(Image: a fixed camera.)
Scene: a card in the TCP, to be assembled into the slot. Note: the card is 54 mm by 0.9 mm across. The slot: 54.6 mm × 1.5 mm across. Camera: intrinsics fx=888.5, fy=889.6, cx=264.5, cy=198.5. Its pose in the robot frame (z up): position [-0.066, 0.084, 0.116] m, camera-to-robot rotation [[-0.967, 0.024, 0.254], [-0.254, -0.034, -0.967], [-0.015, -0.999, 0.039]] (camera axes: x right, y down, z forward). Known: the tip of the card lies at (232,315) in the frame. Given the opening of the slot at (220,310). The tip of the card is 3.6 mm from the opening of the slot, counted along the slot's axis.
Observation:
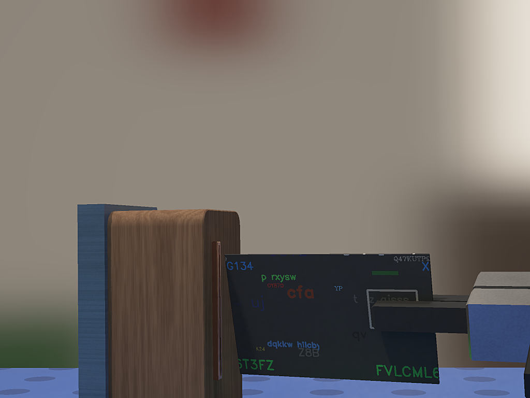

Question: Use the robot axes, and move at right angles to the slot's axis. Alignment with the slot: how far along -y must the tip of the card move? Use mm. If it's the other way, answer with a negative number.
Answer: -6
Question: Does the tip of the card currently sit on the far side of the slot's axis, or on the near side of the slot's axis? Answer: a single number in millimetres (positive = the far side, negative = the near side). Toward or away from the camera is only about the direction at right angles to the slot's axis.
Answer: 6
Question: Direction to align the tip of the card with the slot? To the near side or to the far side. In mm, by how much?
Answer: near side, 6 mm
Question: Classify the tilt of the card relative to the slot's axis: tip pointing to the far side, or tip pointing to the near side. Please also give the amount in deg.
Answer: far side, 6.9 deg
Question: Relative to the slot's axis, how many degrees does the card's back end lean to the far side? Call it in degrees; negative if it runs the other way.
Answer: -6.9
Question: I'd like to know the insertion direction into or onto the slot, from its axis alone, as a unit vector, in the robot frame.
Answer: [1.00, 0.00, 0.00]
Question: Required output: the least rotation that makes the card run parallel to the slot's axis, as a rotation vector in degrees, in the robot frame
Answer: [0, 0, 7]
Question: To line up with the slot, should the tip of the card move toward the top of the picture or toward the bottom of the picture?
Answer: up
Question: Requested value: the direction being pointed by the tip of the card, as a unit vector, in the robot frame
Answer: [0.99, -0.12, 0.00]
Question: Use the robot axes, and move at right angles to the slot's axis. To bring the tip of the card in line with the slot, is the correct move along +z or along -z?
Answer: +z
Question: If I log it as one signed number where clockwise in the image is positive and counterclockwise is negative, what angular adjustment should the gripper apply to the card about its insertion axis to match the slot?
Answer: 16.5°
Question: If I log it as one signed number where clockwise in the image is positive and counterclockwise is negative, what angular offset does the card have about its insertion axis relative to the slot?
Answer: -16.5°
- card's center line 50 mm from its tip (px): (345,317)
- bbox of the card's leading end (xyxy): [224, 257, 240, 371]
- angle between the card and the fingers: 0.0 deg
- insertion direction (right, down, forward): [-0.97, 0.02, 0.25]
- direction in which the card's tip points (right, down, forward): [-0.93, 0.03, 0.37]
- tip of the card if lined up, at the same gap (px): (228,310)
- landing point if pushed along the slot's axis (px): (224,314)
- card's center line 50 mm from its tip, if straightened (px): (349,316)
